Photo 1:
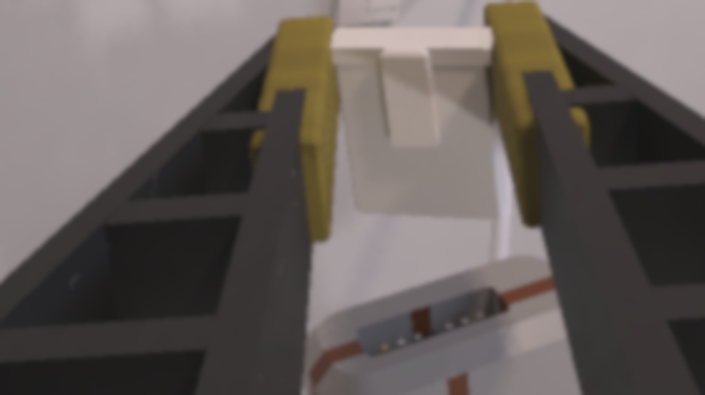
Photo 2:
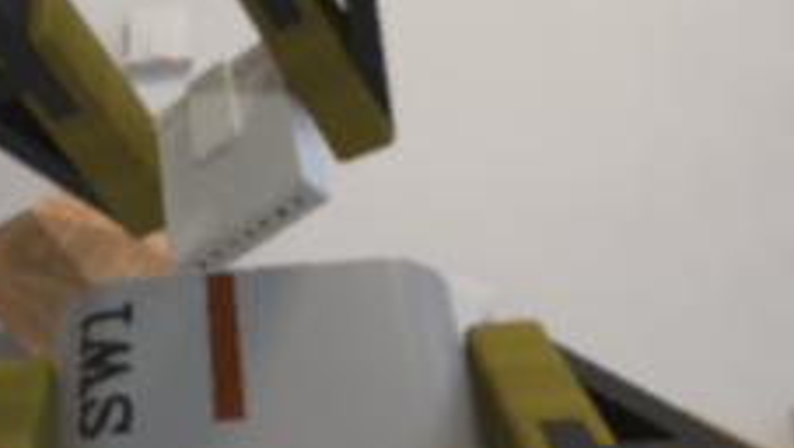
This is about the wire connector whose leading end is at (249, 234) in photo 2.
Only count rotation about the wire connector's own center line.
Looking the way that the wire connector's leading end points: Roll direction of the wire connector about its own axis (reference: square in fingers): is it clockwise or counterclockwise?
Clockwise
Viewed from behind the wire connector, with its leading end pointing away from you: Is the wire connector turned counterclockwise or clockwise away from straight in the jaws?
Clockwise
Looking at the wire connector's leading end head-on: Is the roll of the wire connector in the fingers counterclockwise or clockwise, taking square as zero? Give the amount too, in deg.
15° counterclockwise
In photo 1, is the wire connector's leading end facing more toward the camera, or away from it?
Away
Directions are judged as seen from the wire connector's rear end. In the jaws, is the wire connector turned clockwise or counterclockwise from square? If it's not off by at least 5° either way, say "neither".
Clockwise
